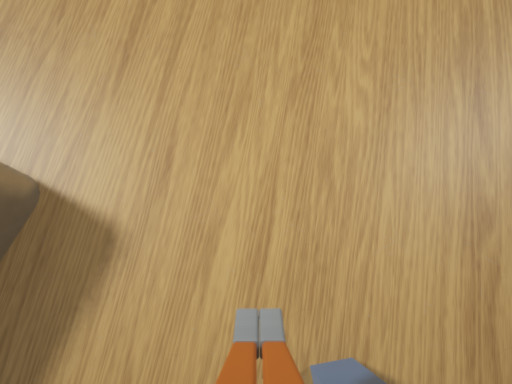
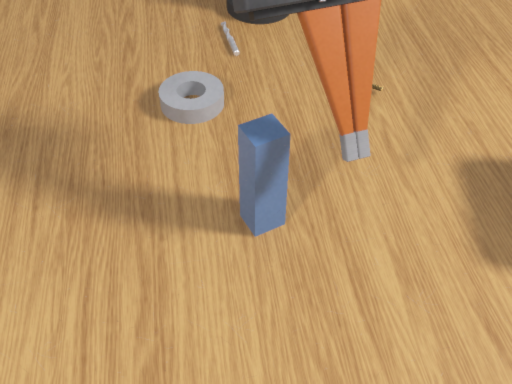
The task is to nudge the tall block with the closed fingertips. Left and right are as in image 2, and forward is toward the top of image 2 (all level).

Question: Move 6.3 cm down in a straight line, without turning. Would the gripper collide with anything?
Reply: No
